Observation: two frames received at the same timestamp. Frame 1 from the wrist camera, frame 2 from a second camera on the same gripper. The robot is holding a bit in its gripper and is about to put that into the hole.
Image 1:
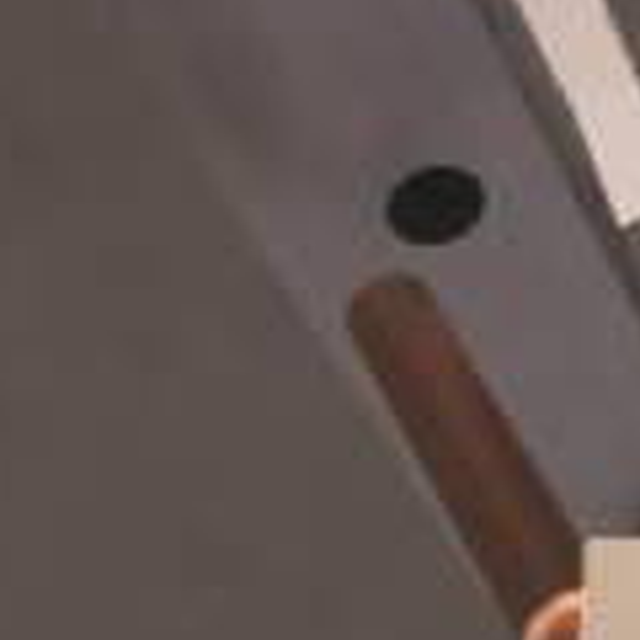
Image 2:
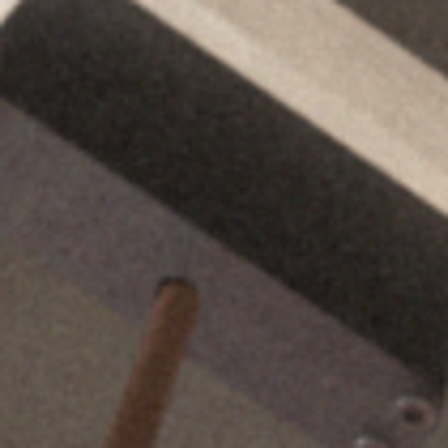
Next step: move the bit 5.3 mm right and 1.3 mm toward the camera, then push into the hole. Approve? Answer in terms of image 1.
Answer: No. Tilt the bit's rear end 7.3° left and 6.9° away from the camera, pivoting on its leading end. Then make that move, and slide it straight in.
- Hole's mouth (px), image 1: (435, 206)
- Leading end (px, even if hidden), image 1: (387, 308)
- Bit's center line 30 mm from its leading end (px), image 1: (533, 560)
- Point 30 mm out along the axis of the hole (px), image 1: (539, 503)
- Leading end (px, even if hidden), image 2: (181, 296)
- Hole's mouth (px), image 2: (177, 296)
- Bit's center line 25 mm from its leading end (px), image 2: (138, 421)
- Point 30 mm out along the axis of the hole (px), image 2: (122, 414)
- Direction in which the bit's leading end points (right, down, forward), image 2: [0.28, -0.76, 0.58]
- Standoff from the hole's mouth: 7.0 mm
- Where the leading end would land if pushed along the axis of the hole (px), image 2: (193, 271)
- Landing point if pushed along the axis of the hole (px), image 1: (366, 243)
